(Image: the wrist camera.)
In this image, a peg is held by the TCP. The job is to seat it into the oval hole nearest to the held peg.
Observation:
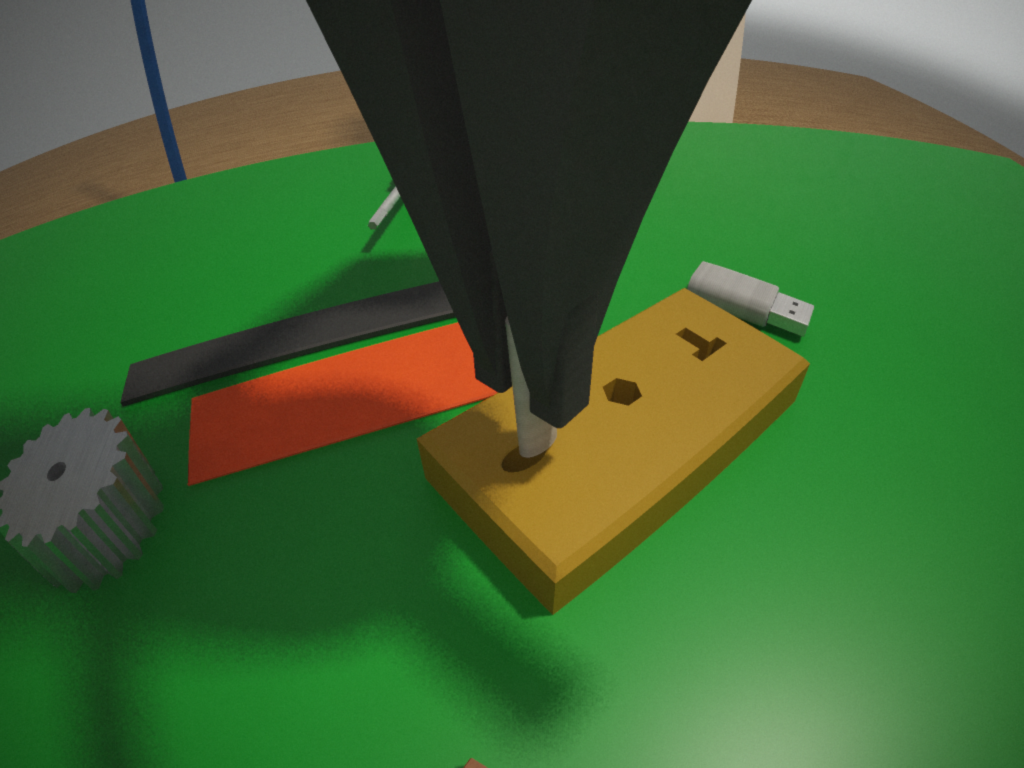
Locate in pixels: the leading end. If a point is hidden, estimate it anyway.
(538, 441)
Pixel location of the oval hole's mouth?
(523, 455)
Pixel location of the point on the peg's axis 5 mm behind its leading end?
(537, 422)
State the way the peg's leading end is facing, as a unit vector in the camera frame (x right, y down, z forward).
[0.08, 0.77, 0.63]
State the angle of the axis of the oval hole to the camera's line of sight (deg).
40°
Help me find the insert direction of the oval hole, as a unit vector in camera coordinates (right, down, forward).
[0.02, 0.73, 0.68]
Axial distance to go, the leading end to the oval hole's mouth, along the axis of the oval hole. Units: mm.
1.3 mm
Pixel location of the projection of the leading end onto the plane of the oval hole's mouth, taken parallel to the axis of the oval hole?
(538, 446)
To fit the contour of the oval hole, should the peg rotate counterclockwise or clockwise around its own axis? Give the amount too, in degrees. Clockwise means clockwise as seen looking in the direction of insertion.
Clockwise, 9°
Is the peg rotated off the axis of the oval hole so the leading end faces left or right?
Right
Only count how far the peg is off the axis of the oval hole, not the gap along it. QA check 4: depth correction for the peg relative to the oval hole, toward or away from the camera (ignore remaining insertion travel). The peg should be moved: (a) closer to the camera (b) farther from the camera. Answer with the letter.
a
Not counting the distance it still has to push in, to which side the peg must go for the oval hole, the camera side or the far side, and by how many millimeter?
To the camera side, 2.2 mm.
